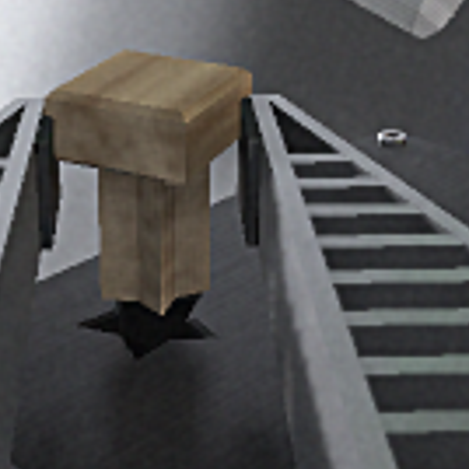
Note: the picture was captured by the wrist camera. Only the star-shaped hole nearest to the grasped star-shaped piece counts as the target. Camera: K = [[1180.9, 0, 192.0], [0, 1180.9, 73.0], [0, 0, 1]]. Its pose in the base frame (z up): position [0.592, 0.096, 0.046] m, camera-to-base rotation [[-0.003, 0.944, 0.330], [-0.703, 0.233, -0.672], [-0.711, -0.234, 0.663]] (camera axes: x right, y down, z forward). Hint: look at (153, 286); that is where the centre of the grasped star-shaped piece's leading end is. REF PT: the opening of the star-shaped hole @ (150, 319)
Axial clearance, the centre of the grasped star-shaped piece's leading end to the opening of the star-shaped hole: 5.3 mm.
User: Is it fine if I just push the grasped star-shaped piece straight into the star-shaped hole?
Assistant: Not yet. Twist the grasped star-shaped piece 18.5° clockwise, as seen from its rear end. Then push it straight in.

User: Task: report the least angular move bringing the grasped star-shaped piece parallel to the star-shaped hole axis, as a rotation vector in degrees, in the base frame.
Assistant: [0, 0, 0]

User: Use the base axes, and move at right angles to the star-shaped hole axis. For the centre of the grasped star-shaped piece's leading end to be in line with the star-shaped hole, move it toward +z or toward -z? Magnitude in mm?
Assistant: 0.6 mm +z

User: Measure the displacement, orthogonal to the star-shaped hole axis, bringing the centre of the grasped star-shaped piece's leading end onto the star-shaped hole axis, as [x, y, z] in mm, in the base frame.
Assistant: [0.0, 0.0, 0.6]
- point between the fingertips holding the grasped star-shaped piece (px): (148, 146)
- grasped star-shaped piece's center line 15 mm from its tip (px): (152, 184)
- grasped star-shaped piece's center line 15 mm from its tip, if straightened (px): (152, 184)
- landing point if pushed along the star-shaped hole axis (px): (153, 320)
